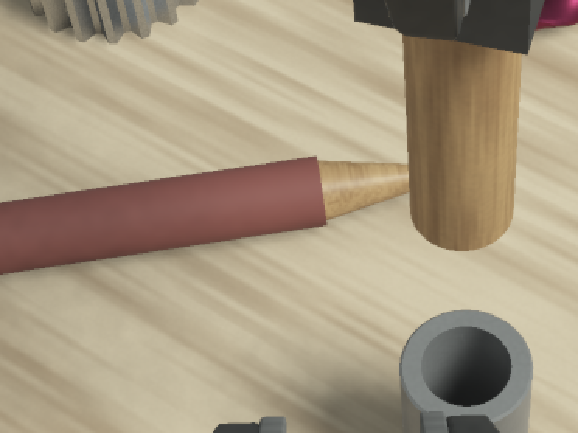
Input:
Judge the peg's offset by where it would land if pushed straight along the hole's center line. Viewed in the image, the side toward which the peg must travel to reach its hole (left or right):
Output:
Right
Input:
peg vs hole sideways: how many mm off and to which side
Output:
0.7 mm, left
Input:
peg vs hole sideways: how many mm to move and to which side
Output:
0.7 mm, right
